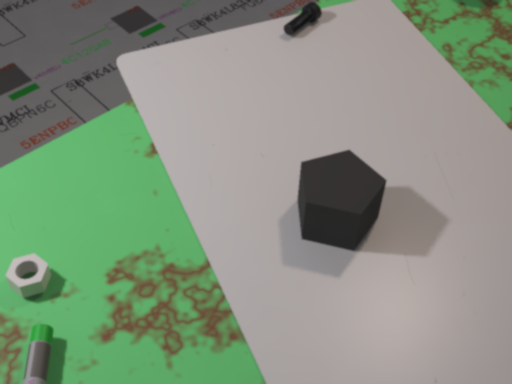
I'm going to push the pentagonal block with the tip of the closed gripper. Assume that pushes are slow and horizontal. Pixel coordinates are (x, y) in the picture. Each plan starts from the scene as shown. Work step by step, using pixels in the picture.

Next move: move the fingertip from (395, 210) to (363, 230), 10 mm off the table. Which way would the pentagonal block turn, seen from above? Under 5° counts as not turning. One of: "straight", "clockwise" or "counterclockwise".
Center of mass: (337, 200)
Looking along the push, its line passes 28 mm left of the center of mass.
Pushing on the left turns it clockwise.
Answer: clockwise

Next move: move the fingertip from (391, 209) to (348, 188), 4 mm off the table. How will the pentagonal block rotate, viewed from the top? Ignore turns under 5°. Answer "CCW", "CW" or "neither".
Center of mass: (337, 200)
Looking along the push, its line passes 30 mm right of the center of mass.
Pushing on the right turns it counterclockwise.
Answer: CCW

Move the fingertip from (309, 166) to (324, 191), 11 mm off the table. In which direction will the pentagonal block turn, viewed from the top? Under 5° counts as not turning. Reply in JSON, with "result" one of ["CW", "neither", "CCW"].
Center of mass: (337, 200)
Looking along the push, its line passes 1 mm right of the center of mass.
That leaves almost no lever to turn it.
Answer: {"result": "neither"}

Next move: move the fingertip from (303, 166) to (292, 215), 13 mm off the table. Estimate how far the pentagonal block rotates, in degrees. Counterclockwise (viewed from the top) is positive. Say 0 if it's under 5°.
Center of mass: (337, 200)
Looking along the push, its line passes 32 mm right of the center of mass.
Pushing on the right turns it counterclockwise.
Answer: 44

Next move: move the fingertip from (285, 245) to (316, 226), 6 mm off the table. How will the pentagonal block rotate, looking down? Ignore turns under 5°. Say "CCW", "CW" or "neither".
Center of mass: (337, 200)
Looking along the push, its line passes 1 mm right of the center of mass.
That leaves almost no lever to turn it.
Answer: neither
